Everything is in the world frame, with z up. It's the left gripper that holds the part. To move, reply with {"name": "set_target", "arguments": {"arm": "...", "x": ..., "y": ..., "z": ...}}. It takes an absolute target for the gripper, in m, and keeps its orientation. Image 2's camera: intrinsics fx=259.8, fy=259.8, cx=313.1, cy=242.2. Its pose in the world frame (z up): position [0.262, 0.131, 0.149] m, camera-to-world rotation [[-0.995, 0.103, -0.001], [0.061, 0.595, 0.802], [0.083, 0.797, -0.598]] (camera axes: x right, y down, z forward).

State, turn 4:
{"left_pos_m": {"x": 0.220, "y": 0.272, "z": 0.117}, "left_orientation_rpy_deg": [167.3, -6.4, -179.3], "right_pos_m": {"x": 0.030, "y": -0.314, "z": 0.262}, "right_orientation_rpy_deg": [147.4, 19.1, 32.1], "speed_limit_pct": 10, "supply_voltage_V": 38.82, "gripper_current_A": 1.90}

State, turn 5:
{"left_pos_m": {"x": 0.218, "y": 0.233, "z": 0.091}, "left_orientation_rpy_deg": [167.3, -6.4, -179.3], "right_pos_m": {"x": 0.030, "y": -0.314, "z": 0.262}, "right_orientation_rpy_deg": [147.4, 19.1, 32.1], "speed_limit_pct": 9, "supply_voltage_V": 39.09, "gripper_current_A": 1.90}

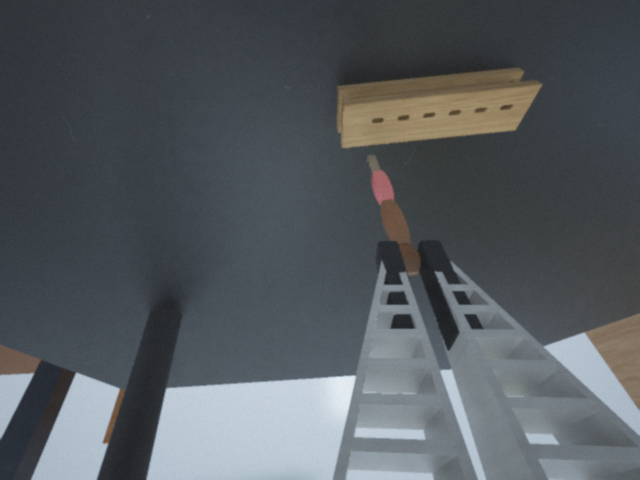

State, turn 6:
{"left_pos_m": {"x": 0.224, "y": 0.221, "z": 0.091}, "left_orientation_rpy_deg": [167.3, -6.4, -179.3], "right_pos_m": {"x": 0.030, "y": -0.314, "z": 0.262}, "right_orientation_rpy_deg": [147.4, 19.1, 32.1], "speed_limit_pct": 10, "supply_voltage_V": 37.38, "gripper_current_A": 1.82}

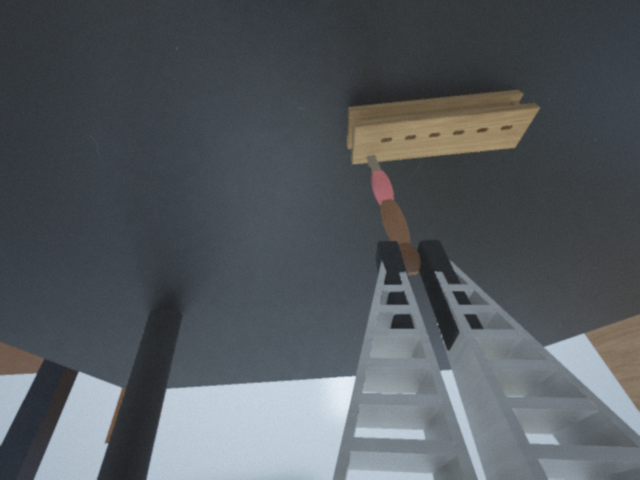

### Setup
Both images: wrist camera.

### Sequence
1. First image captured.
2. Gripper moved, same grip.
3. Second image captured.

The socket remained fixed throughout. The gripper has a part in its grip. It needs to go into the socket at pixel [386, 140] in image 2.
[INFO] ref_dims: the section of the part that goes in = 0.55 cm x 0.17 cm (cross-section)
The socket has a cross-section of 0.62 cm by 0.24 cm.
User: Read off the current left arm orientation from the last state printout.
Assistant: [167.3, -6.4, -179.3]
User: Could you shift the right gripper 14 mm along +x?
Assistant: {"name": "set_target", "arguments": {"arm": "right", "x": 0.044, "y": -0.314, "z": 0.262}}
